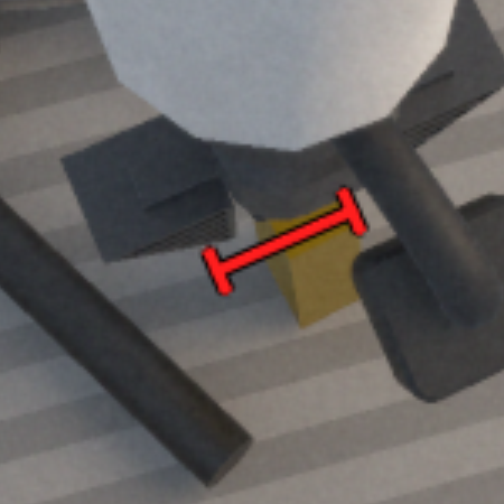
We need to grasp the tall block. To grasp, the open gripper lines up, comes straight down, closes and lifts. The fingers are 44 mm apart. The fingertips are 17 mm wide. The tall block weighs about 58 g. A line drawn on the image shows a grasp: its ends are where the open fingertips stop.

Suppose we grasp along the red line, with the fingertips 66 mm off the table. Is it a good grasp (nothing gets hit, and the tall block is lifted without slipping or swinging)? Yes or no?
Yes
